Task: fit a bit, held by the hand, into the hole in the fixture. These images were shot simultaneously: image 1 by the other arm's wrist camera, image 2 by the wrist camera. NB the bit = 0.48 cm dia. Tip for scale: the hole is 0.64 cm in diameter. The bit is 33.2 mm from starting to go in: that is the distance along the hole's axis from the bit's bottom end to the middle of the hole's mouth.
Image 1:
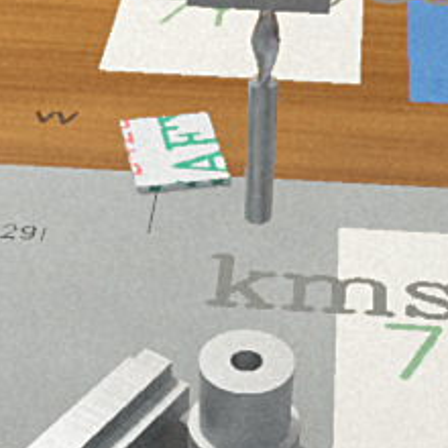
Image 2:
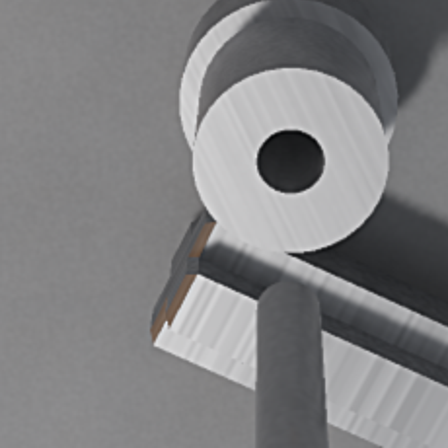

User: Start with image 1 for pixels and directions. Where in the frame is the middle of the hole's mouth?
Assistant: (246, 360)
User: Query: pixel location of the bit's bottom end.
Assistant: (257, 218)
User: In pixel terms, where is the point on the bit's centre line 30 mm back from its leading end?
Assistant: (264, 67)
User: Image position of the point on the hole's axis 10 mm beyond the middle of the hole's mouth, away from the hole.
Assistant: (248, 321)
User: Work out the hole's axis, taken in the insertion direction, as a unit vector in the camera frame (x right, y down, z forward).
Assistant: [0.02, 0.76, 0.66]
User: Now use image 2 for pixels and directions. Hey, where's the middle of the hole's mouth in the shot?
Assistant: (290, 161)
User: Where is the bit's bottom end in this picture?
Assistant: (288, 307)
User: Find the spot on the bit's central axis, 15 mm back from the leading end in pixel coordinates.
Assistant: (290, 404)
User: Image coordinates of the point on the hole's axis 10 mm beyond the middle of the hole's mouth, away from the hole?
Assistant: (292, 202)
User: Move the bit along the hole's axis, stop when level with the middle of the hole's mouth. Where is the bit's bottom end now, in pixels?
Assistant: (284, 152)
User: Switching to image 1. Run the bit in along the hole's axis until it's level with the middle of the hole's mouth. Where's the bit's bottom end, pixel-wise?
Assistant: (252, 359)
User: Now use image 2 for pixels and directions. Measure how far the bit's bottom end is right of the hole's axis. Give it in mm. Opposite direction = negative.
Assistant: -0.6
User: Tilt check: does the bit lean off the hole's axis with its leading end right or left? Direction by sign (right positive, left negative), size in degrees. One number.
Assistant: 0
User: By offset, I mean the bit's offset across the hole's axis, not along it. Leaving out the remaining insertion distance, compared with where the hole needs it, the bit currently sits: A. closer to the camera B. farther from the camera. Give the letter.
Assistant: A
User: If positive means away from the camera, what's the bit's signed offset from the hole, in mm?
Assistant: -1.0 mm
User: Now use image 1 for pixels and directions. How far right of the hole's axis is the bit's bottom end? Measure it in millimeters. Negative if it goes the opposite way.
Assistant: 1.0
